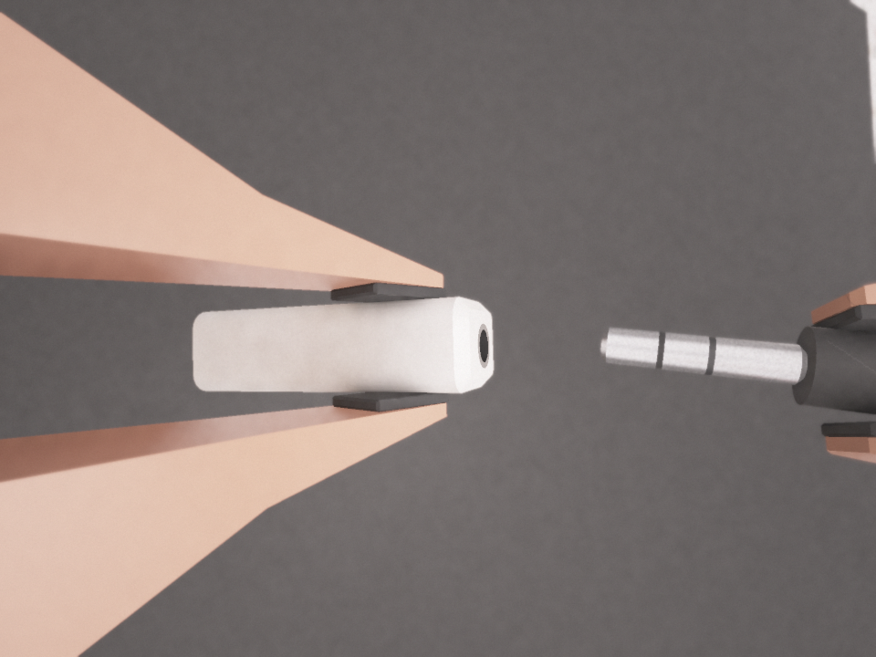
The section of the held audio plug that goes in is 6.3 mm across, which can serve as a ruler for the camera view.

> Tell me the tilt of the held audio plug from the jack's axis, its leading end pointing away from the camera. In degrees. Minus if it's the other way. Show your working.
If it were straight, the held audio plug would be seen about 88° from end-on
It's seen about 86° from end-on
Its back end leans 88 - 86 = 2° closer to the camera, so its leading end points farther from the camera
=> +2
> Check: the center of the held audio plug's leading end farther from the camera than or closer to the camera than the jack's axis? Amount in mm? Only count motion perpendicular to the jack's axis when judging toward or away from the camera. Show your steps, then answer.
Leading end at [602, 344], jack at [483, 345]
Gap along the axis ≈ 23.4 mm
Pushed straight in, it lands at [475, 347]
Its miss has a component of 8.3 px closer to the camera
Scale that way ≈ 1.35 px/mm
Offset = 8.3 / 1.35 = 6.1 mm
=> closer, 6.1 mm
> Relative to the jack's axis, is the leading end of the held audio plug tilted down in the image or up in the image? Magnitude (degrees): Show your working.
Leading end at [602, 344]
30 mm back along its center line: [803, 365]
If it were straight, that would be at [801, 339]
The difference has a component of 26.0 px down in the image
At about 6.4 px/mm, that's 26.0 / 6.4 = 4.1 mm
Its back end leans asin(4.1 / 30) = 8° that way, so its leading end points up in the image
=> up, 8°
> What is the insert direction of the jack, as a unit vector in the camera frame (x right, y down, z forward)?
[-0.94, 0.04, 0.34]
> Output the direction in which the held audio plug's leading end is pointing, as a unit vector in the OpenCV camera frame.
[-0.92, -0.10, 0.37]
